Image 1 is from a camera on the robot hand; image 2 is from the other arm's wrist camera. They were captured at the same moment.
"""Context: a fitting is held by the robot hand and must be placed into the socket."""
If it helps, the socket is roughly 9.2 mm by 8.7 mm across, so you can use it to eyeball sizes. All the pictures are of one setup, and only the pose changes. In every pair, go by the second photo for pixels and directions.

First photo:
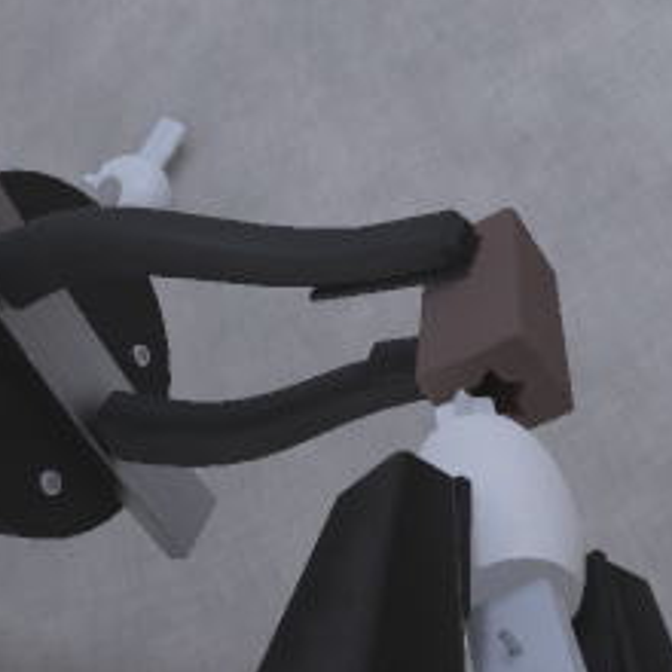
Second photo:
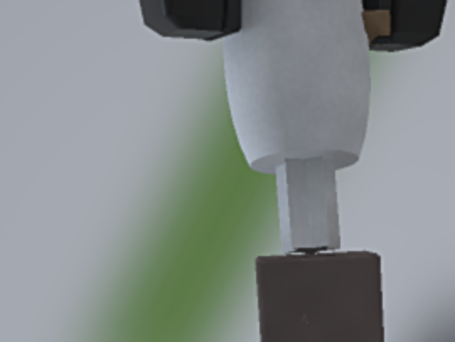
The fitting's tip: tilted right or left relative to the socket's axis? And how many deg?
Right, 1.0 degrees

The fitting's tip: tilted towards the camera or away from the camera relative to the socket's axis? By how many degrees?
Towards, 9.3 degrees

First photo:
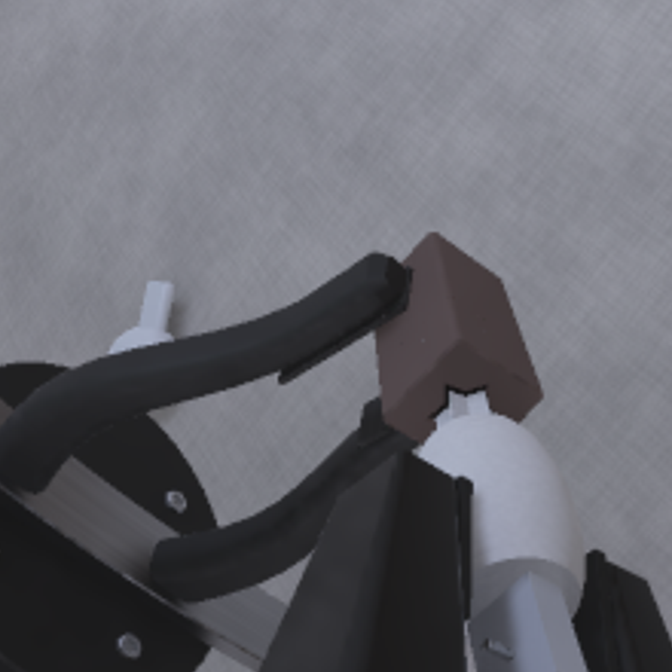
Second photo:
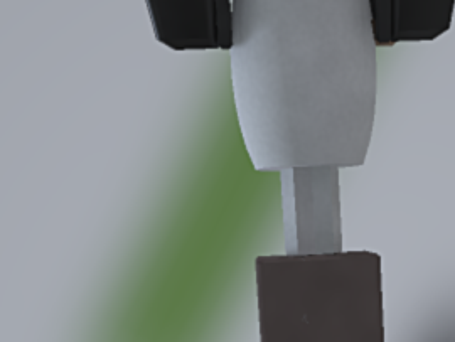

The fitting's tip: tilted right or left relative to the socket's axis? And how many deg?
0.0 degrees

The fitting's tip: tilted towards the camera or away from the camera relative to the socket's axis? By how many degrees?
0.0 degrees
